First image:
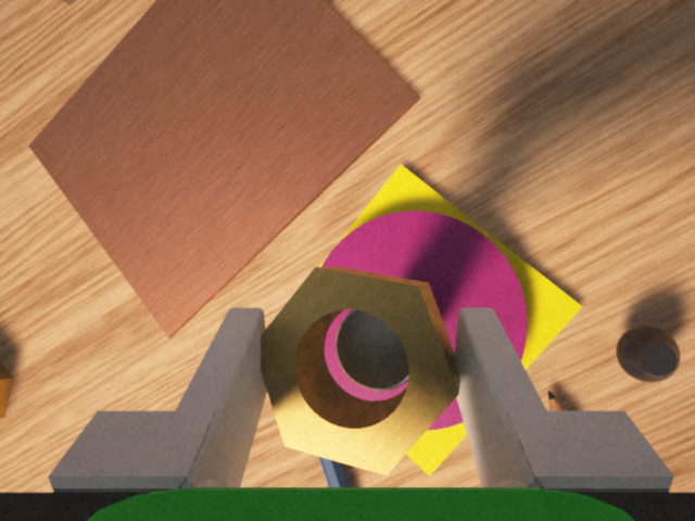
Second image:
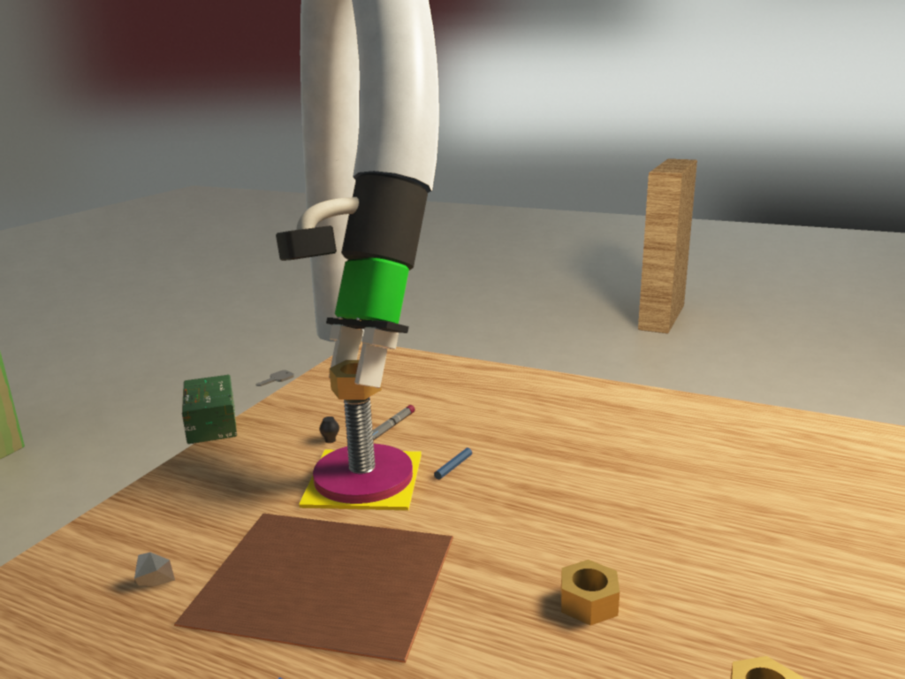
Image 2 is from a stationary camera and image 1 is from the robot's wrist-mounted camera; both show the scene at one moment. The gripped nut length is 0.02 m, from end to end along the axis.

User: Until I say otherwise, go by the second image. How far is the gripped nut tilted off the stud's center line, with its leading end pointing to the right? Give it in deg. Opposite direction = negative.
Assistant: 0
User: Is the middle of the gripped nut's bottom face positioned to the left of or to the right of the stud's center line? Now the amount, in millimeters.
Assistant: 0.0 mm
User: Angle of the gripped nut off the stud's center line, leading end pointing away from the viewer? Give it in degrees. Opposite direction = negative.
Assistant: 0
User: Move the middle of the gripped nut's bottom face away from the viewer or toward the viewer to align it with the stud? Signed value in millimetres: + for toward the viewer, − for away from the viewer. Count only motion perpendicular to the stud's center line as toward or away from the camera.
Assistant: 0.0
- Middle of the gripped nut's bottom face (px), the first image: (371, 351)
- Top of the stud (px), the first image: (376, 346)
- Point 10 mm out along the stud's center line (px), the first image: (368, 353)
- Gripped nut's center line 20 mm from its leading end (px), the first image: (350, 368)
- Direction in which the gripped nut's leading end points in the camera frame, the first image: [0.23, 0.03, 0.97]
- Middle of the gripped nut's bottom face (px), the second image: (356, 390)
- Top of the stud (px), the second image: (356, 397)
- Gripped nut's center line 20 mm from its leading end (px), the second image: (354, 368)
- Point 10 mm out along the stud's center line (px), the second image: (355, 386)
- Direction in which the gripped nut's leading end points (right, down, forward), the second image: [0.02, 0.93, 0.36]
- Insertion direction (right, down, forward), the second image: [0.02, 0.93, 0.36]
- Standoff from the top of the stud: 6.6 mm
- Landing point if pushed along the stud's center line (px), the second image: (356, 397)
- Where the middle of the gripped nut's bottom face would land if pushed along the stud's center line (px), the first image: (376, 346)
